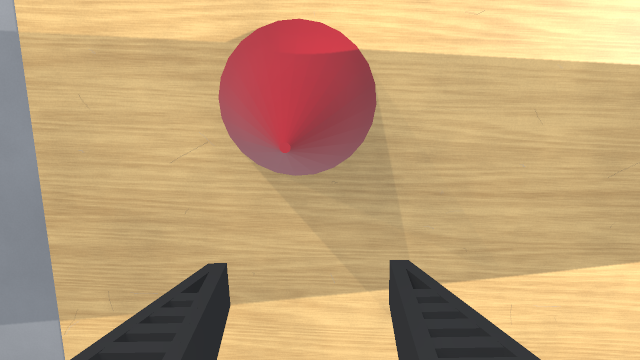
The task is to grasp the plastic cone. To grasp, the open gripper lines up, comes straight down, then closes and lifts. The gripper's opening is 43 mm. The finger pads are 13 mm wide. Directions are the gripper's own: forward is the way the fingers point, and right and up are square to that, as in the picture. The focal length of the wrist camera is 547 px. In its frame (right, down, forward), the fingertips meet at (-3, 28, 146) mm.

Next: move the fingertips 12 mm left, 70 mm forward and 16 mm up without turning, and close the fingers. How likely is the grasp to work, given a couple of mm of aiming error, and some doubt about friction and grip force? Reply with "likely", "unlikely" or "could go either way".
could go either way

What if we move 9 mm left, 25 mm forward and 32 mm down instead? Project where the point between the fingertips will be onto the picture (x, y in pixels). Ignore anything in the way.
(286, 330)

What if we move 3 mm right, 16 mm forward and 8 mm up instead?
(319, 230)

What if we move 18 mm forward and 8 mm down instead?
(311, 275)

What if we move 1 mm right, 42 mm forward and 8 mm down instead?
(316, 243)

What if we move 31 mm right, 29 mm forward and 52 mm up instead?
(415, 68)
